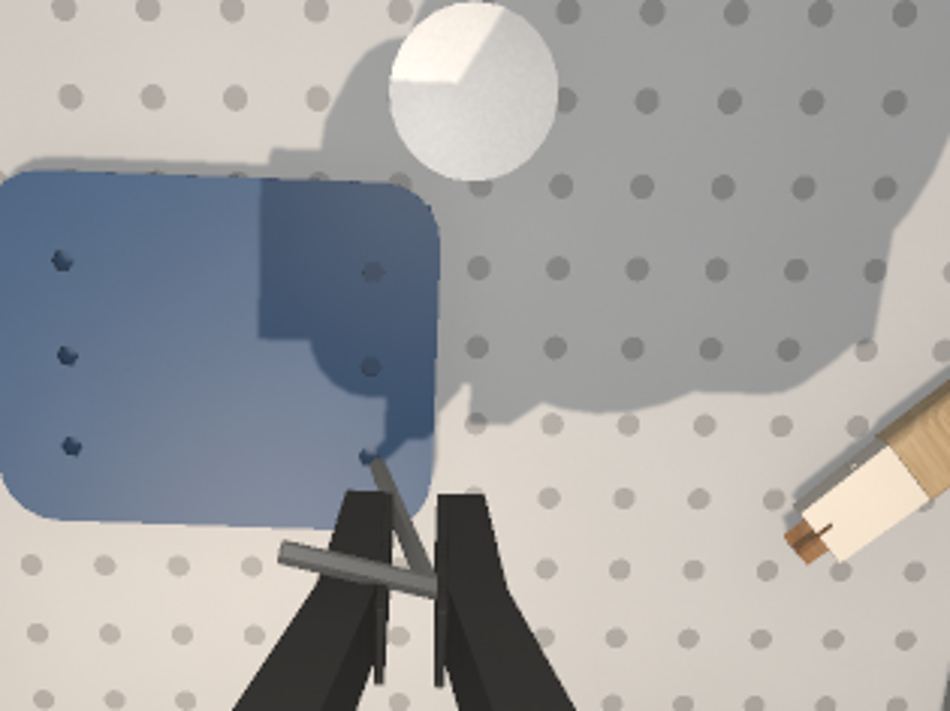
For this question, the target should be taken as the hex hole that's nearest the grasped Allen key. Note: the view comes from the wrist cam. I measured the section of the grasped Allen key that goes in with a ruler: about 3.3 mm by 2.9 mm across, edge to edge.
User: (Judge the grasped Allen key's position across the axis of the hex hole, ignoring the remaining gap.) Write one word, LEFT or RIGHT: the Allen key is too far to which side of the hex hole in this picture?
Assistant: RIGHT
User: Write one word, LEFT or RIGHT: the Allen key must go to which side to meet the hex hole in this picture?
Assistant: LEFT
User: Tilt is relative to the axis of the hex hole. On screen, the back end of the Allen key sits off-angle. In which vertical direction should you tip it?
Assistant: Up
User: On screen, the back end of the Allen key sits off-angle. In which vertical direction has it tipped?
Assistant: Down
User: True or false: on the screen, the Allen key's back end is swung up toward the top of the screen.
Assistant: False
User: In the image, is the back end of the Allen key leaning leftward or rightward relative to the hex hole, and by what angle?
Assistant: Rightward, 9°
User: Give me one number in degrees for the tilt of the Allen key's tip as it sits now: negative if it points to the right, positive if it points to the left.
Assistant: +9°
